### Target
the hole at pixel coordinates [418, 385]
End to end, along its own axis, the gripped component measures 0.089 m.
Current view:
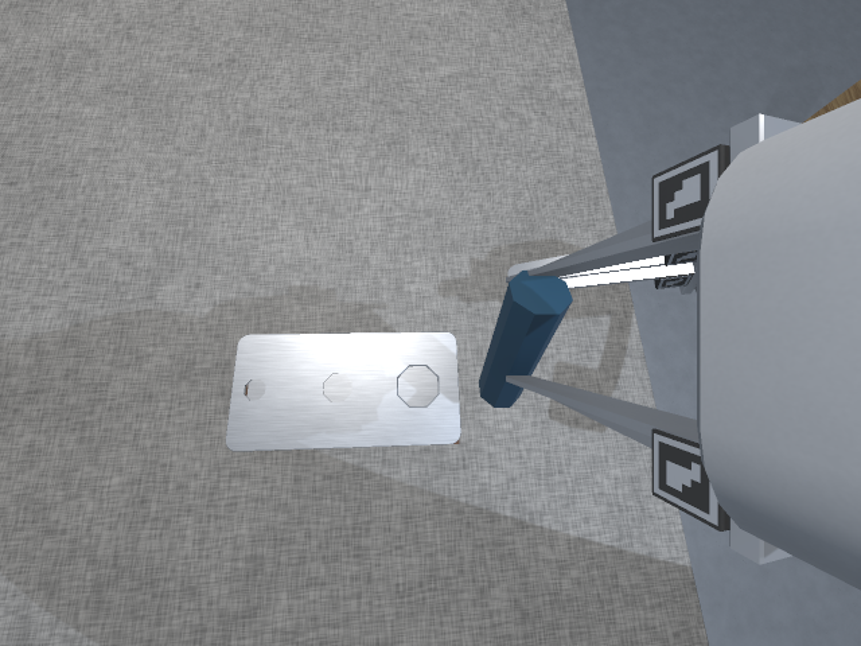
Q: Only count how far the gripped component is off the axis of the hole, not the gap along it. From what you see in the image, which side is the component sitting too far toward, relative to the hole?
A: The right

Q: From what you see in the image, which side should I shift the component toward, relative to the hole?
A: The left

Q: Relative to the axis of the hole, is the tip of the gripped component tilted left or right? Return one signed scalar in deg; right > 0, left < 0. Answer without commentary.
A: 1

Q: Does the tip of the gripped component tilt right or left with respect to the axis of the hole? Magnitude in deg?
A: right, 1 degree

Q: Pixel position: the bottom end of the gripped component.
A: (499, 388)

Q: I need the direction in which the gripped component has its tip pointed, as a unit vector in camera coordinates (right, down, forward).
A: [-0.03, 0.61, 0.79]

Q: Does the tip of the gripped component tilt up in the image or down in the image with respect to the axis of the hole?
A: down

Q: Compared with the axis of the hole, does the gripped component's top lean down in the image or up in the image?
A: up

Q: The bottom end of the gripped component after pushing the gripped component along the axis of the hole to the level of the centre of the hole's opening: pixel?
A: (489, 391)

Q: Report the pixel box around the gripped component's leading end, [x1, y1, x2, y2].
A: [478, 371, 519, 407]

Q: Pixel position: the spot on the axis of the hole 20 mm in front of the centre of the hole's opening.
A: (418, 383)

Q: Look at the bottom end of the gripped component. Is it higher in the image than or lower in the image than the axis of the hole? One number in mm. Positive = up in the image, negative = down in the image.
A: -4.0

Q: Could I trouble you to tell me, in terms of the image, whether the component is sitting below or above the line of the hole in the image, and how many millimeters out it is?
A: Below, 4.0 mm

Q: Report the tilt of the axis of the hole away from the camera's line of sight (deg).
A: 5 degrees

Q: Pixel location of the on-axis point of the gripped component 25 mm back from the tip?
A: (507, 368)

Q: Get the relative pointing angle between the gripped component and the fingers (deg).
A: 40 degrees

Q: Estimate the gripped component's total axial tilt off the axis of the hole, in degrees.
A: 22 degrees
